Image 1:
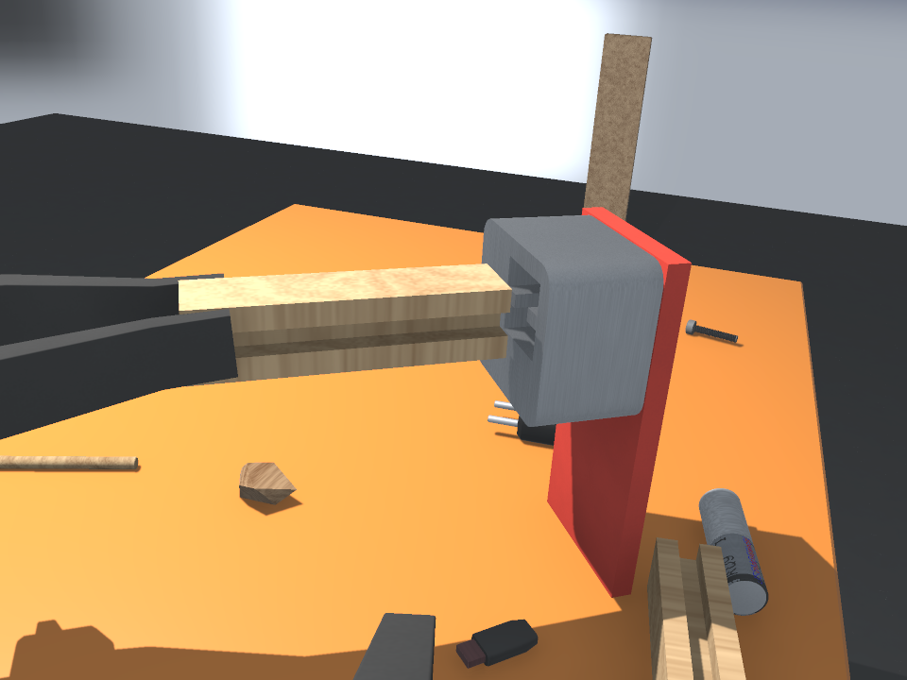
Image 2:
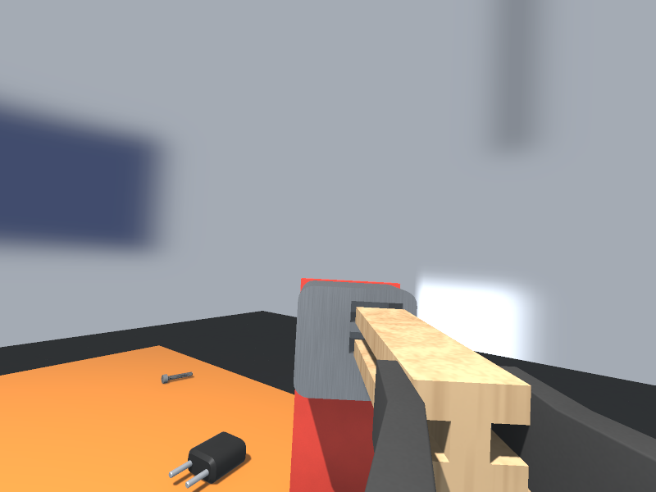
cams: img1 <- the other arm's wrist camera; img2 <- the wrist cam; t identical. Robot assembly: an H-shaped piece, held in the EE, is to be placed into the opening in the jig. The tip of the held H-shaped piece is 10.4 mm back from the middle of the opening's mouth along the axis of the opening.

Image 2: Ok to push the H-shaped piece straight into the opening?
Yes. It's lined up and straight, so guide it straight in.
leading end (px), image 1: [496, 309]
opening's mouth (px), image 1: [521, 307]
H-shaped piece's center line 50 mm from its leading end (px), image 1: [371, 318]
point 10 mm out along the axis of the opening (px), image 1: [497, 309]
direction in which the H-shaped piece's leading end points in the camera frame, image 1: [0.95, -0.08, 0.29]
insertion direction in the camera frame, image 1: [0.95, -0.08, 0.29]
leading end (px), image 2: [379, 332]
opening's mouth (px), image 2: [376, 328]
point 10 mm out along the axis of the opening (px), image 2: [379, 332]
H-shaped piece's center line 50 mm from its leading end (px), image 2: [400, 358]
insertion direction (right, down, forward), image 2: [-0.01, 0.03, 1.00]
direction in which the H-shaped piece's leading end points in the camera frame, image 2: [-0.01, 0.03, 1.00]
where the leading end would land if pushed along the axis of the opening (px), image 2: [376, 328]
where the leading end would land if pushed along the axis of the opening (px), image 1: [521, 308]
